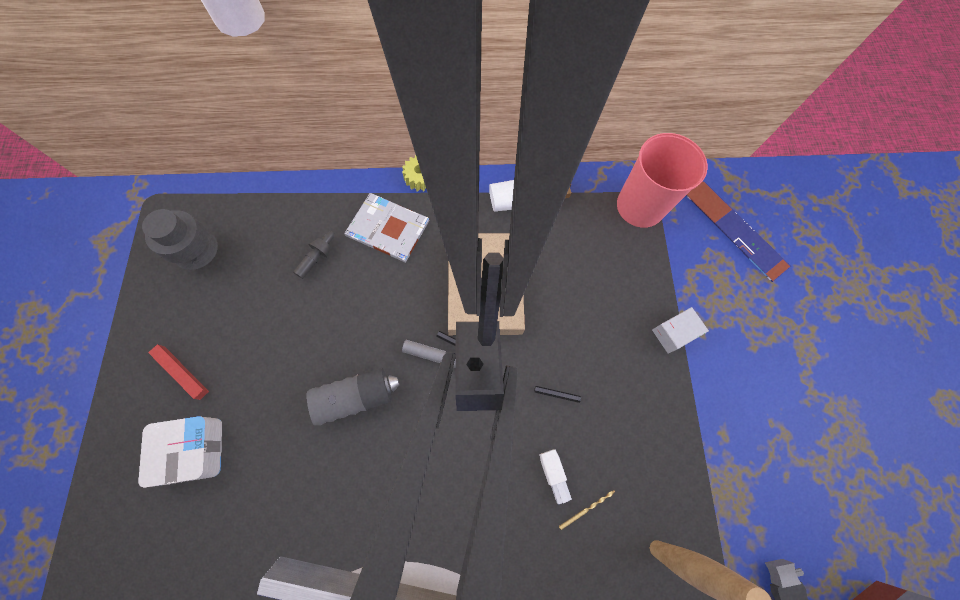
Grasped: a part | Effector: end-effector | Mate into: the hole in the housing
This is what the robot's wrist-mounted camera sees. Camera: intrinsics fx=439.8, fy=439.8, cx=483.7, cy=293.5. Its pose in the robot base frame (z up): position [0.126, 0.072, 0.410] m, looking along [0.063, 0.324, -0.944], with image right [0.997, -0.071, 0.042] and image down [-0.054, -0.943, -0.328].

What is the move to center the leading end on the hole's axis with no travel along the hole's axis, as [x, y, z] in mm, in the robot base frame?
[-4.2, -2.9, 0.9]
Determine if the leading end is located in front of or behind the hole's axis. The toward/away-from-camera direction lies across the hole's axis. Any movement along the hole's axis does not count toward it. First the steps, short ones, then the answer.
Leading end at (486, 340), hole at (474, 364)
Gap along the axis ≈ 11.7 mm
Pushed straight in, it lands at (485, 356)
Its miss has a component of 8.2 px away from the viewer
Scale that way ≈ 2.42 px/mm
Offset = 8.2 / 2.42 = 3.4 mm
So: behind
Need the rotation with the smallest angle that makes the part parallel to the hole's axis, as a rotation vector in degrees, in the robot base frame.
[2, -2, 1]
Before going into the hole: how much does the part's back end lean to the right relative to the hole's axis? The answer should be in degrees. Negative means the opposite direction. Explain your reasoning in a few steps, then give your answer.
Leading end at (486, 340)
30 mm back along its center line: (491, 284)
If it were straight, that would be at (488, 287)
The difference has a component of 3.1 px to the right
At about 3.38 px/mm, that's 3.1 / 3.38 = 0.9 mm
Its back end leans asin(0.9 / 30) = 2° that way, so its leading end points to the left
So: +2
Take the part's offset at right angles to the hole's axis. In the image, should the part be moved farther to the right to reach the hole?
No
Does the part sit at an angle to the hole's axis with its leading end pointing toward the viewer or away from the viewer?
toward
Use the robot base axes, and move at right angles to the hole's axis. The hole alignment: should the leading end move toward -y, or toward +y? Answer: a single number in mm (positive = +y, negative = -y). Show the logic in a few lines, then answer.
Move to the right ≈ -3.8 mm, along [1.00, -0.09, 0.03]
Move away from the viewer ≈ -3.4 mm, along [0.10, 0.95, -0.30]
y: -3.8 × -0.09 + -3.4 × 0.95 = -2.9 mm
So: -2.9
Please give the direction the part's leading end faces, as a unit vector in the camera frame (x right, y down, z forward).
[-0.05, 0.63, 0.78]
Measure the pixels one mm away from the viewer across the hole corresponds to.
2.5
